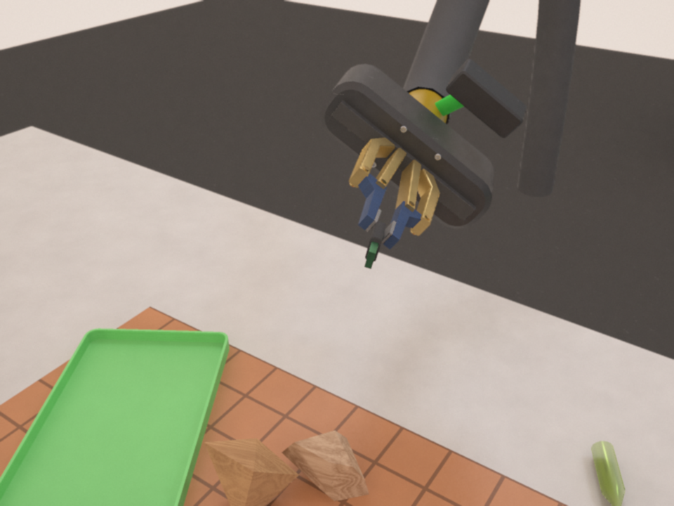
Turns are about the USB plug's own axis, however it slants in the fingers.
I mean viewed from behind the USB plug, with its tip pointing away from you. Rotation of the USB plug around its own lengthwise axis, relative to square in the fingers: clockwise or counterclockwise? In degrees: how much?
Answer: clockwise, 23.2°
